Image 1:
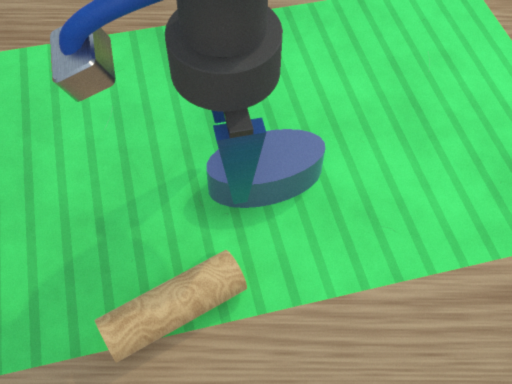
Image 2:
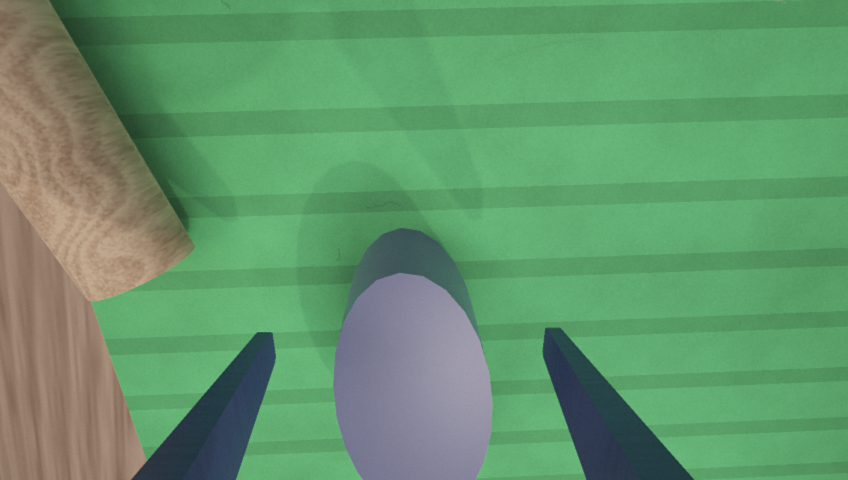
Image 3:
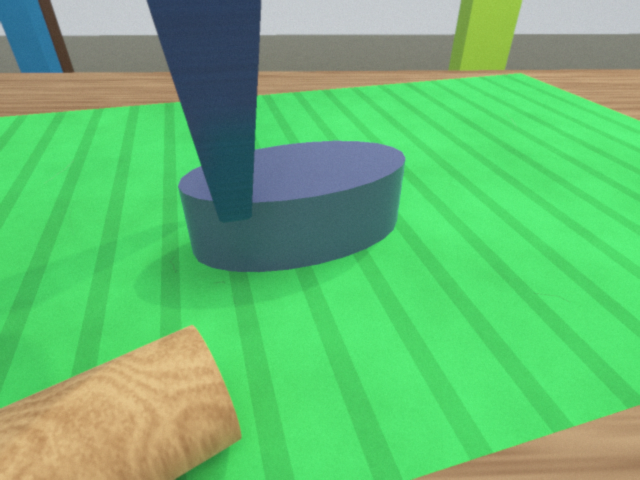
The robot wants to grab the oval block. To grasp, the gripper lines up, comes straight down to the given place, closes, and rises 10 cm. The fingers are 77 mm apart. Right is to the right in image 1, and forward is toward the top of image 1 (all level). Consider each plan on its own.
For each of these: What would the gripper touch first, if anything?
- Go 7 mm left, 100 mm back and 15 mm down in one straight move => The oval block
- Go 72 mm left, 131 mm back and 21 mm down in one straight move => The rod
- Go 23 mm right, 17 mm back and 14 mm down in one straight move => The oval block
